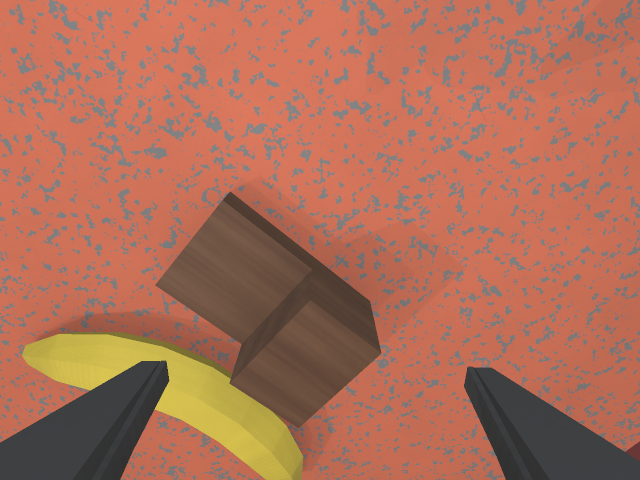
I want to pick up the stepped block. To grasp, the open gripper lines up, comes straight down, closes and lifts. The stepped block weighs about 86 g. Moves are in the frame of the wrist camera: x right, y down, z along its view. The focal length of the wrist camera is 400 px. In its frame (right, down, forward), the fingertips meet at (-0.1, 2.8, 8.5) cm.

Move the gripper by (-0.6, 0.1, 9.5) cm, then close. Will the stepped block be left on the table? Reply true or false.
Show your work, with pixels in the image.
Open fingertips: (235, 303) and (375, 306)
Their height above the table: 2.9 cm
Way in: clear.
The fingers overlap it by 1.5 cm from their tips.
They meet a corner or a slope.
That's too steep for friction to hold.
Answer: true

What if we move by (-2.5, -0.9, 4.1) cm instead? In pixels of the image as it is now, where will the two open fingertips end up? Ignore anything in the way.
(138, 299) and (338, 303)

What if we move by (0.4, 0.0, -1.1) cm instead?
(165, 389) and (506, 396)
